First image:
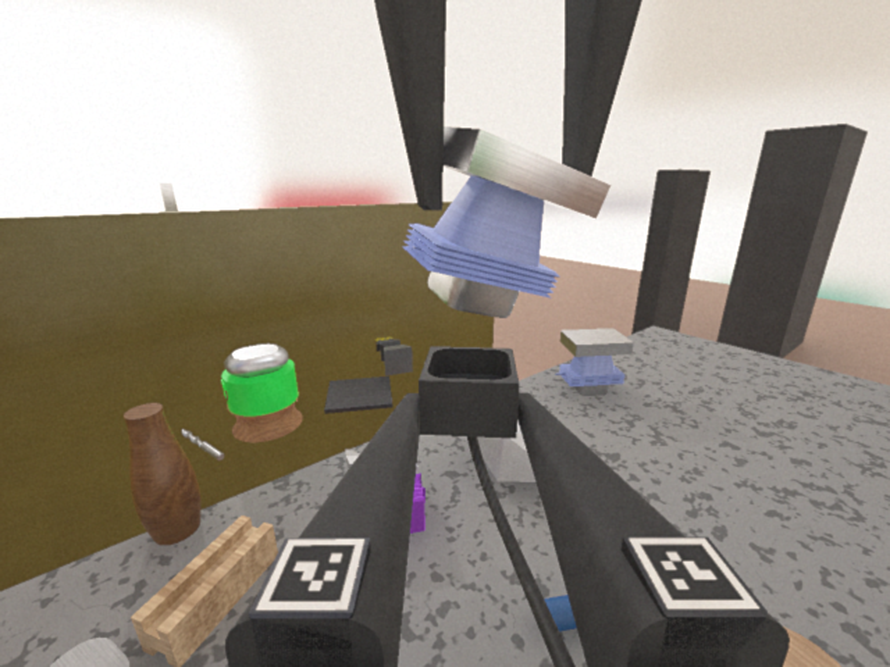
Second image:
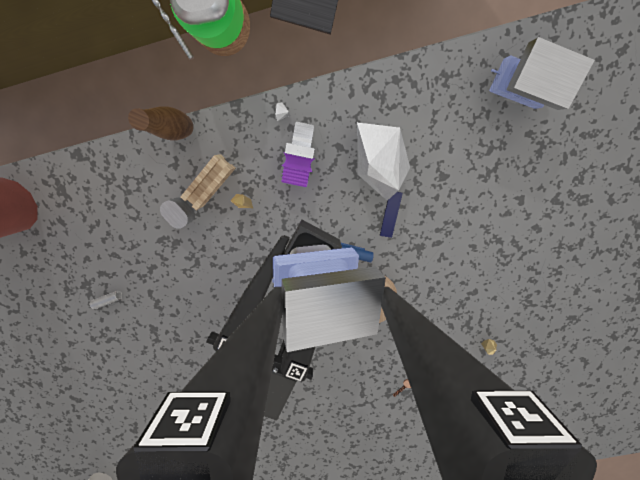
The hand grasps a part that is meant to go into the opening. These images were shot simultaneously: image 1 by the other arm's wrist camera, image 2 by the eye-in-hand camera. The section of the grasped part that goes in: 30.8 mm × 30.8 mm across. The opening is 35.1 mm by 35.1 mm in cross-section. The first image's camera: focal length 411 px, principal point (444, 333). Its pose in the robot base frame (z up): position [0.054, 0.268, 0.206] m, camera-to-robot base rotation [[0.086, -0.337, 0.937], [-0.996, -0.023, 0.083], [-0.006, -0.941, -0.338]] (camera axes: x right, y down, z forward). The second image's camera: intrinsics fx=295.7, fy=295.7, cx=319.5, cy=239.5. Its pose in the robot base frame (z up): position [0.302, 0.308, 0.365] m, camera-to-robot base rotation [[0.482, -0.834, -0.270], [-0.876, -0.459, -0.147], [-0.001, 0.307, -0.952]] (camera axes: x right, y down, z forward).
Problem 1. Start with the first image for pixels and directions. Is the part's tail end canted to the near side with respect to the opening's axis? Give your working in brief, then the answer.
If it were straight, the part would be seen about 77° from end-on
It's seen about 76° from end-on
Its tail end leans 77 - 76 = 1° to the near side, so its tip points to the far side
Final answer: yes
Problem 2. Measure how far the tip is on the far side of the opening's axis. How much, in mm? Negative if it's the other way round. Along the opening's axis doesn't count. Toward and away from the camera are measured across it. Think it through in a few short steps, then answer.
The first image: tip at (467, 301), opening at (469, 362)
The second image: tip at (309, 263), opening at (310, 256)
Let g be the gap along the axis, d the offset away from the first image's camera, and s the offset to the right in the first image
s ≈ -1.6 mm
In the first image it looks 26.1 mm out along the axis: 0.93 g + 0.37 d = 26.1
In the second image it looks 5.1 mm out along the axis: 0.33 g - 0.87 d + 0.37 s = 5.1
Solving: g = 26.6 mm, d = 3.6 mm
Final answer: +3.6
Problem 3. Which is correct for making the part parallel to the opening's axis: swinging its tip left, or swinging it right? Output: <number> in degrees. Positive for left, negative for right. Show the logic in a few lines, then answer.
Tip at (467, 301)
50 mm back along its center line: (509, 182)
If it were straight, that would be at (468, 175)
The difference has a component of 41.1 px right
At about 2.59 px/mm, that's 41.1 / 2.59 = 15.9 mm
Its tail end leans asin(15.9 / 50) = 19° that way, so its tip points left
Final answer: -19
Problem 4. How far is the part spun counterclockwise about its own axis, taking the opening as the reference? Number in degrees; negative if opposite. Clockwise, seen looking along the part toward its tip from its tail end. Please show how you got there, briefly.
Across its tip, its midline runs from (436, 295) to (495, 306)
Matched to the opening, that would run from (434, 290) to (499, 312)
So it's rolled about 29° counterclockwise
Final answer: +29
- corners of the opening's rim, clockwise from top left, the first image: (434, 347), (508, 349), (513, 380), (424, 377)
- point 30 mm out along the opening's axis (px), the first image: (470, 295)
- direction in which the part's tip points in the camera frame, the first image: [-0.31, 0.89, 0.34]
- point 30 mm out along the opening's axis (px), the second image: (309, 270)
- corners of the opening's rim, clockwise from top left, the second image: (301, 229), (338, 248), (318, 282), (282, 264)
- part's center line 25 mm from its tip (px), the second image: (318, 281)
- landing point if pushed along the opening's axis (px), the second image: (310, 252)
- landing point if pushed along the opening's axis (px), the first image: (466, 359)
